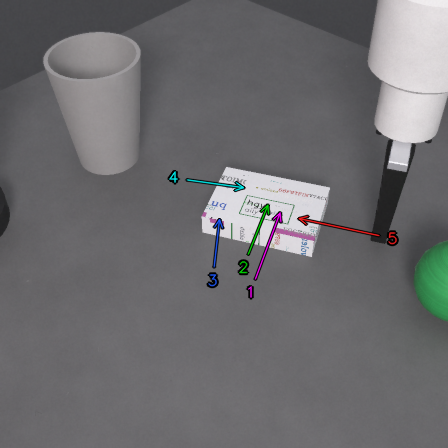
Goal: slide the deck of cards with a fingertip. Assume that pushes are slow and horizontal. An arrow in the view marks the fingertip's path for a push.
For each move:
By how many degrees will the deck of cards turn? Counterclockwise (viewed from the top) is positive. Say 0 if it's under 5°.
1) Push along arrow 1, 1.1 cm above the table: 16
